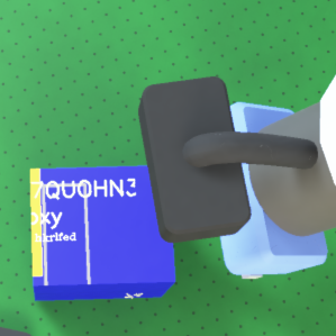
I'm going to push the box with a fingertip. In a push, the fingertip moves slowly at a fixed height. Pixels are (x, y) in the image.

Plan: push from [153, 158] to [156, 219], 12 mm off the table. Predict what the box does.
It slides, and turns clockwise by about 20° (seen from above).
